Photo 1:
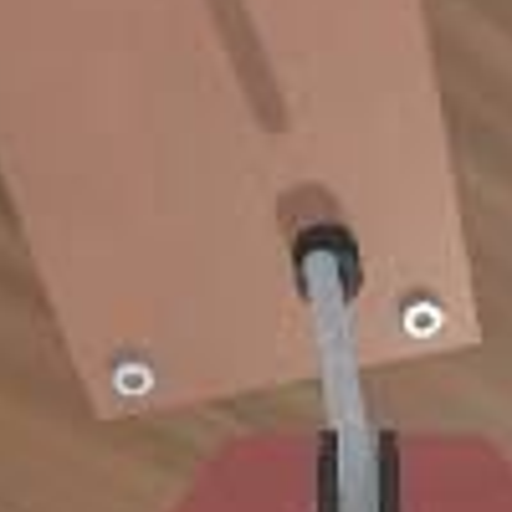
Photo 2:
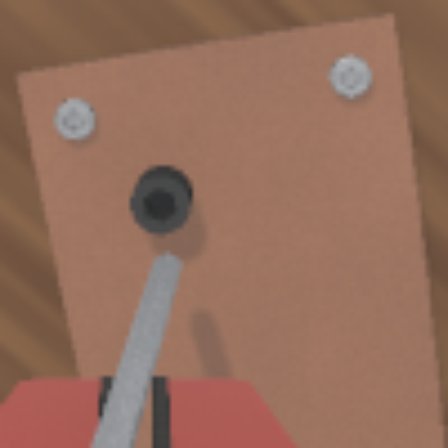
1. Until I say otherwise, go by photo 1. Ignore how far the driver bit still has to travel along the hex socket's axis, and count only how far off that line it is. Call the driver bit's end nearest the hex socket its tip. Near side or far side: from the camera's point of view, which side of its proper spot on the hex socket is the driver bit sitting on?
Near side
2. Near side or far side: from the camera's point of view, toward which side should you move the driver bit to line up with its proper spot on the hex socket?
Far side
